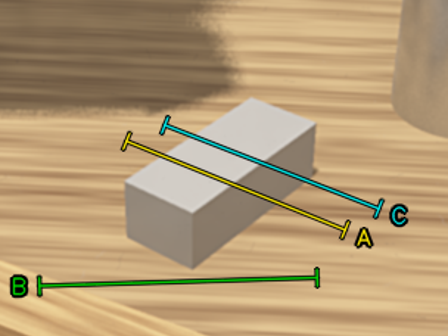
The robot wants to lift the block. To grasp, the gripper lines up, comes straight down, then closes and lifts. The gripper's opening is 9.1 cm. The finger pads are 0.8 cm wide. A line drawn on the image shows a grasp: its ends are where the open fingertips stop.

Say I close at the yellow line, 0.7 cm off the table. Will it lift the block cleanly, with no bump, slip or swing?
Yes
